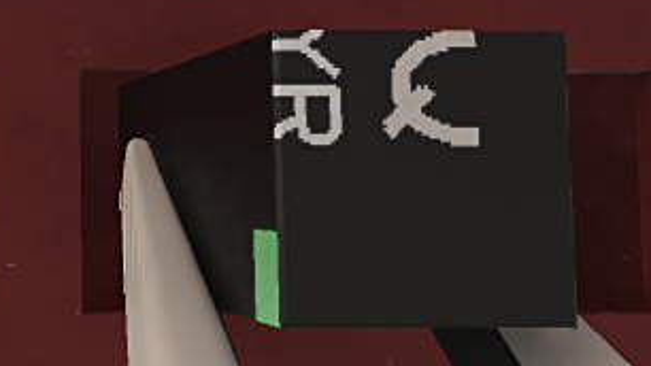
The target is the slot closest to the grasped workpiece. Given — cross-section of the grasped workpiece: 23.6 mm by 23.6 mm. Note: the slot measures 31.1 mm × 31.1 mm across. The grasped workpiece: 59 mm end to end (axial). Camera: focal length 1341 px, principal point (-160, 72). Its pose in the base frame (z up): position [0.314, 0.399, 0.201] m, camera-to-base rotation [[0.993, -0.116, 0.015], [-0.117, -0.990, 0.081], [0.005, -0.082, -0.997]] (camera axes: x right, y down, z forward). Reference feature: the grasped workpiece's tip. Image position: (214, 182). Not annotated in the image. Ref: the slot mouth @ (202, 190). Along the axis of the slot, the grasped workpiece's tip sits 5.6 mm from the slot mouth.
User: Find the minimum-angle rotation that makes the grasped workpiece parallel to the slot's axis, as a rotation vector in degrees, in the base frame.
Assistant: [0, 0, 0]

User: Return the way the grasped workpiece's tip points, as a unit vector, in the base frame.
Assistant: [0.00, -0.01, -1.00]

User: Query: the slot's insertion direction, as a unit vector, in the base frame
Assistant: [0.00, 0.00, -1.00]

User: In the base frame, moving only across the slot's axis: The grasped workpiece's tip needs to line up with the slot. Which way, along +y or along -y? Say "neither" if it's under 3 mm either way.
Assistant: neither

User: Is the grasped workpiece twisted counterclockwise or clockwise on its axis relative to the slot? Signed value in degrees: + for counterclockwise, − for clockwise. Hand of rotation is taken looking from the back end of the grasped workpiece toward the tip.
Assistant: 0
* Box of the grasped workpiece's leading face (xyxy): [120, 89, 308, 275]
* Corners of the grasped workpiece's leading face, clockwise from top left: (120, 89), (303, 90), (308, 275), (123, 274)
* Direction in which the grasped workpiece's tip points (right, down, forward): [-0.01, 0.09, 1.00]
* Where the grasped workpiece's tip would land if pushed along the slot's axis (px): (201, 182)
